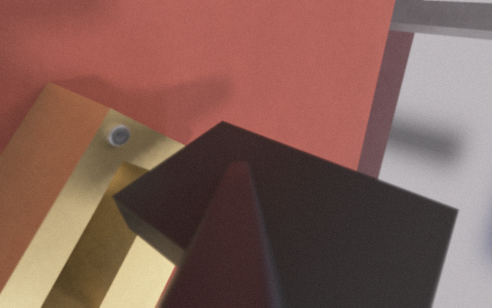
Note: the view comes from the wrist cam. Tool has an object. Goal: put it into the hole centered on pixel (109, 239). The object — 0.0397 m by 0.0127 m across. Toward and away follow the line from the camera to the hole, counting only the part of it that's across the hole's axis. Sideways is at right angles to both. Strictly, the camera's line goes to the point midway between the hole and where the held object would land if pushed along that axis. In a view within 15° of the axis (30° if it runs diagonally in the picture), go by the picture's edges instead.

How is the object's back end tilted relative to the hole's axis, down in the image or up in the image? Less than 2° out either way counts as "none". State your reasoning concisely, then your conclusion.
Leading end at (180, 169)
50 mm back along its center line: (329, 250)
If it were straight, that would be at (331, 245)
The difference has a component of 4.2 px down in the image
At about 4.68 px/mm, that's 4.2 / 4.68 = 0.9 mm
Its back end leans asin(0.9 / 50) = 1° that way, so its leading end points up in the image
Answer: none
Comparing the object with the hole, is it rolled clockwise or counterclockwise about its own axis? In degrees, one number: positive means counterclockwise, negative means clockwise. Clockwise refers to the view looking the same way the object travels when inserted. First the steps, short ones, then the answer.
Across its leading end, its midline runs from (120, 213) to (225, 135)
Matched to the hole, that would run from (147, 231) to (211, 111)
So it's rolled about 36° clockwise
Answer: -36
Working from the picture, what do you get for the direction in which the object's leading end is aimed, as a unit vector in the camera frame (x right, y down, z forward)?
[-0.81, -0.29, 0.51]
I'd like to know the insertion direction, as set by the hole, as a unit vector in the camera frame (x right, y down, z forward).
[-0.82, -0.27, 0.51]
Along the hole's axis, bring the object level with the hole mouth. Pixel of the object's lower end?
(159, 158)
